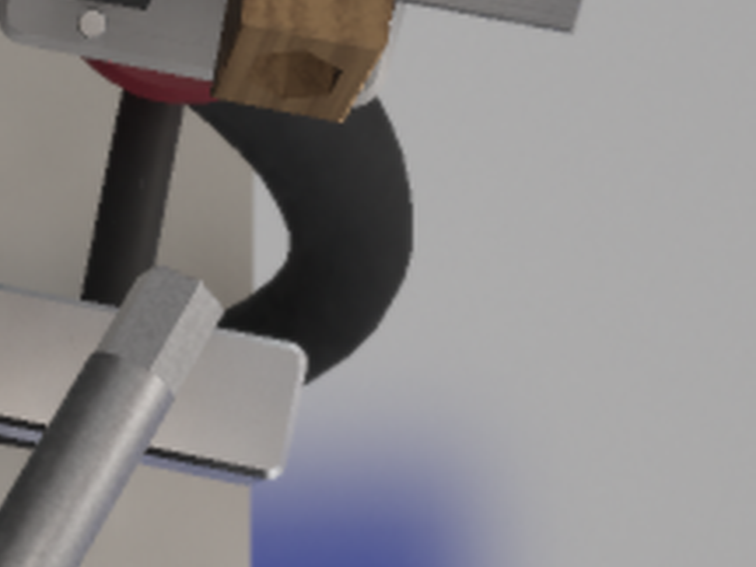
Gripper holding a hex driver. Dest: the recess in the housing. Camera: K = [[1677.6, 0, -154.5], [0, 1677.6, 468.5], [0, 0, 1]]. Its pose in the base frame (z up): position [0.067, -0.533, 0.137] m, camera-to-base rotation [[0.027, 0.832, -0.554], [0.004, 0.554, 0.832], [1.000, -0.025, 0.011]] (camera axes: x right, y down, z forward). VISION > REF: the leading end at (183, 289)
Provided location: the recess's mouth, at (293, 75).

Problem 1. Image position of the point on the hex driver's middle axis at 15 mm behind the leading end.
(104, 425)
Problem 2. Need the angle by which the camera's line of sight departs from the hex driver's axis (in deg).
67
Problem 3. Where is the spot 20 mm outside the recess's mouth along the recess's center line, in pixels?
(259, 273)
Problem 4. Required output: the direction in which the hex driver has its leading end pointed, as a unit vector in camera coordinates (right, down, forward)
[0.51, -0.83, 0.20]
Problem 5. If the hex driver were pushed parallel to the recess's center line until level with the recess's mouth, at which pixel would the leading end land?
(220, 85)
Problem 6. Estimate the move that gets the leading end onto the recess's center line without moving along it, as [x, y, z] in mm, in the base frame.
[2.7, -3.6, 5.6]
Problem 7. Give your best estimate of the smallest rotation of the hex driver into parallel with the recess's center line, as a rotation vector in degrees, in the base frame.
[5, -17, -2]
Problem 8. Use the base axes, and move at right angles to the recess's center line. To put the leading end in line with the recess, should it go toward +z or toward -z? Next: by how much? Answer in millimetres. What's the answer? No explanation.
5.6 mm +z
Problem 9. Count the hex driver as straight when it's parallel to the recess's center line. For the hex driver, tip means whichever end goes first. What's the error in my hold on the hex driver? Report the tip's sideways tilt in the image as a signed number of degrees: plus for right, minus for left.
18°
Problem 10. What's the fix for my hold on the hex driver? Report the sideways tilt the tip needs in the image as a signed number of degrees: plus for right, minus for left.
-18°
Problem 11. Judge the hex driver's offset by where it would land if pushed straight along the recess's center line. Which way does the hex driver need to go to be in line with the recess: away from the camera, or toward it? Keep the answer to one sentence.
It needs to go toward the camera.
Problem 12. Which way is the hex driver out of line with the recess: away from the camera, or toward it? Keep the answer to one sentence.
It is out of line away from the camera.
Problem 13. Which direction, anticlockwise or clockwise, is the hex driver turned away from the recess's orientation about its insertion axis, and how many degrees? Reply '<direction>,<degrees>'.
clockwise,15
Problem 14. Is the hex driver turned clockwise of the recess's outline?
Yes.
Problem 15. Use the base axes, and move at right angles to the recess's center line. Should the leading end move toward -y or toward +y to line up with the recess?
-y
